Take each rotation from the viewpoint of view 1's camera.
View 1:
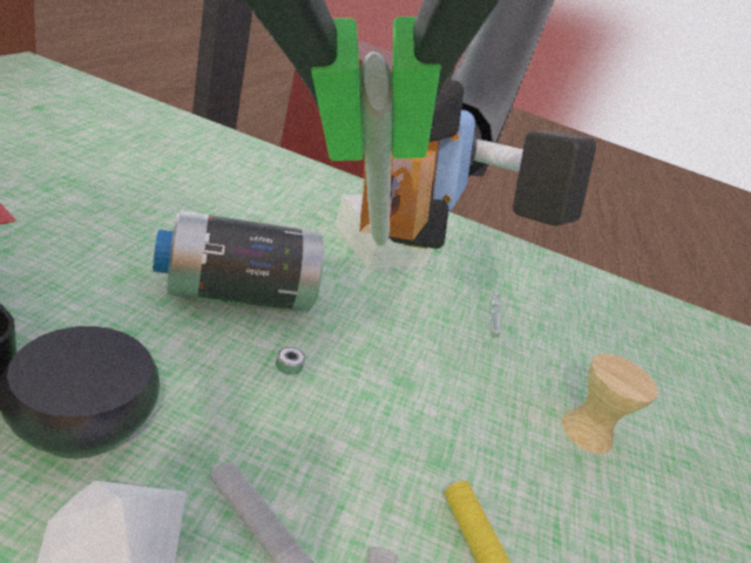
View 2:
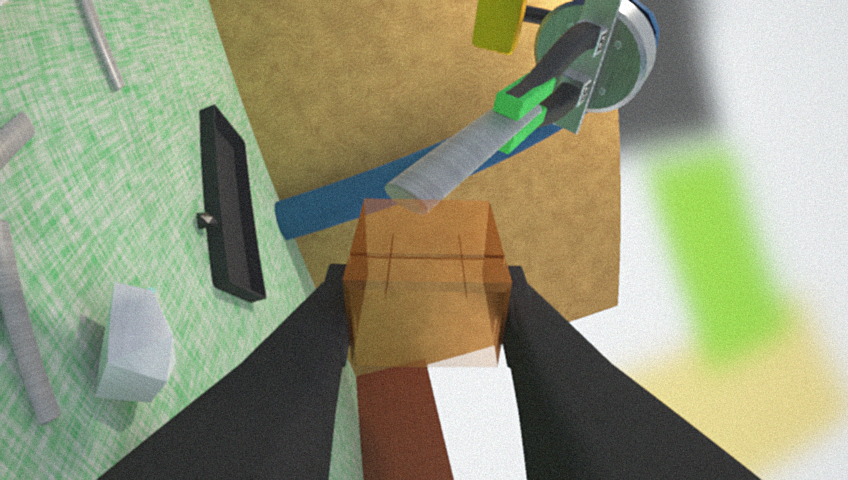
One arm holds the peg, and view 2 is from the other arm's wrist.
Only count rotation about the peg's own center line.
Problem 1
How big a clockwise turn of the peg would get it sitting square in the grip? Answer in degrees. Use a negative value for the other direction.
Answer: 4

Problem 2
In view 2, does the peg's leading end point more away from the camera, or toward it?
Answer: toward

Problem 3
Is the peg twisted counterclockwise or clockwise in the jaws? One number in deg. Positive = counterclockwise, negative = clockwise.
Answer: 4
